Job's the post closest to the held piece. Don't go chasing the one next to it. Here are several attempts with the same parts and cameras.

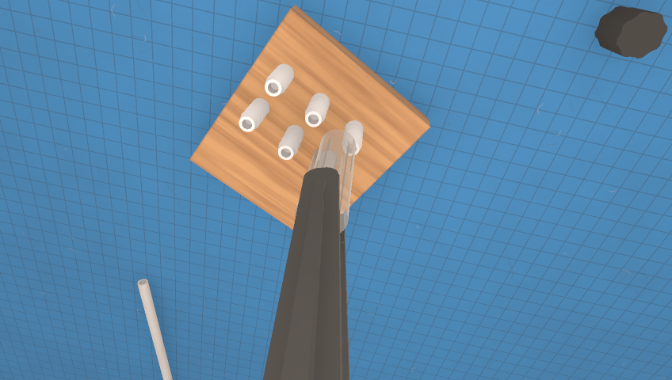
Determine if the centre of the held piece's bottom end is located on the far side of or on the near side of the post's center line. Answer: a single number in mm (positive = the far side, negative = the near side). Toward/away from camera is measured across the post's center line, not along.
-2
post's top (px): (351, 148)

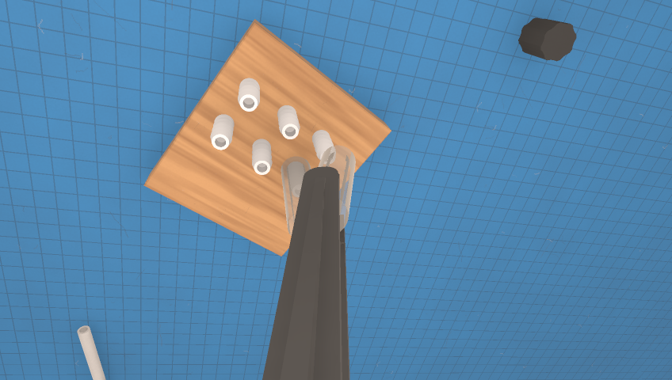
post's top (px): (327, 157)

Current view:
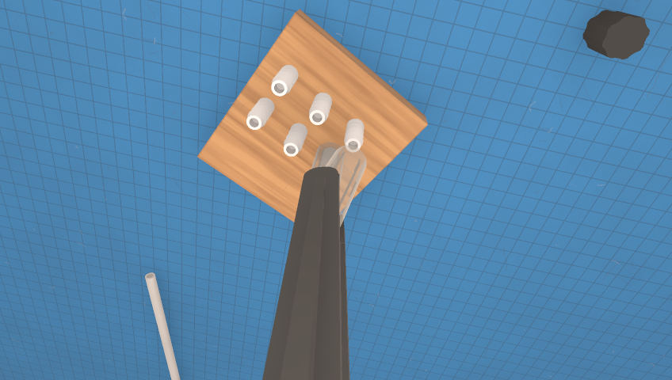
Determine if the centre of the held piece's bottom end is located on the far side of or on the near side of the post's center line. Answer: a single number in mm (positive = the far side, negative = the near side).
+2
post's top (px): (353, 145)
